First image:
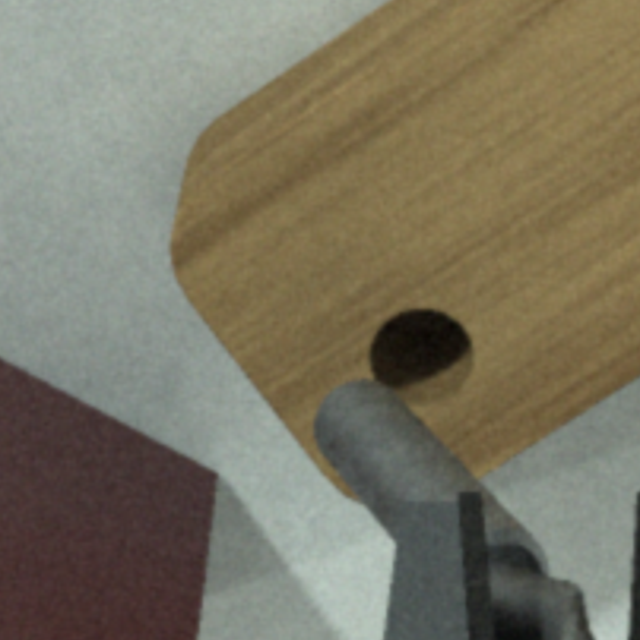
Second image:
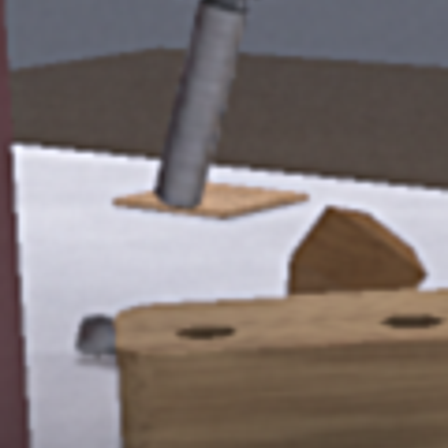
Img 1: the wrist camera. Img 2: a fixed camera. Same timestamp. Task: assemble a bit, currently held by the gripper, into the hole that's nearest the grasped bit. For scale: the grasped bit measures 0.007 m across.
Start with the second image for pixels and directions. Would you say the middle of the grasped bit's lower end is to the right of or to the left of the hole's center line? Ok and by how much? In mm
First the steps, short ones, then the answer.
Leading end at (176, 201), hole at (206, 332)
Gap along the axis ≈ 17.8 mm
Pushed straight in, it lands at (181, 326)
Its miss has a component of 24.3 px left
Scale that way ≈ 7.16 px/mm
Offset = 24.3 / 7.16 = 3.4 mm
Answer: 3.4 mm left

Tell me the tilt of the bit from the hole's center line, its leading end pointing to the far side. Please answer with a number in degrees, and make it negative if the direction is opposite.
9

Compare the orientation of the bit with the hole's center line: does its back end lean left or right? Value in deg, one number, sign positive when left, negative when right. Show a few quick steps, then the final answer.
Leading end at (176, 201)
20 mm back along its center line: (209, 66)
If it were straight, that would be at (169, 58)
The difference has a component of 39.4 px right
At about 7.31 px/mm, that's 39.4 / 7.31 = 5.4 mm
Its back end leans asin(5.4 / 20) = 16° that way, so its leading end points left
Answer: -16

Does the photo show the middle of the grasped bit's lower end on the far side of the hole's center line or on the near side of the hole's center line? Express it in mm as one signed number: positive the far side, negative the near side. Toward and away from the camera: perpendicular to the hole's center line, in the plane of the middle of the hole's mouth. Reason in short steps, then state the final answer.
The second image: leading end at (176, 201), hole at (206, 332)
The first image: leading end at (355, 420), hole at (421, 357)
Let g be the gap along the axis, d the offset away from the second image's camera, and s the offset to the right in the second image
s ≈ -3.4 mm
In the second image it looks 18.3 mm out along the axis: 0.98 g + 0.22 d = 18.3
In the first image it looks 4.2 mm out along the axis: 0.37 g - 0.82 d - 0.45 s = 4.2
Solving: g = 17.6 mm, d = 4.7 mm
Answer: 4.7
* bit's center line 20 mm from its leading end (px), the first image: (449, 525)
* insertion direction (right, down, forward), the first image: [0.00, -0.28, 0.96]
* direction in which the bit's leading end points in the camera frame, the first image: [-0.31, -0.24, 0.92]
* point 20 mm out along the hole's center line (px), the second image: (200, 190)
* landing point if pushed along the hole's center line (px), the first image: (355, 334)
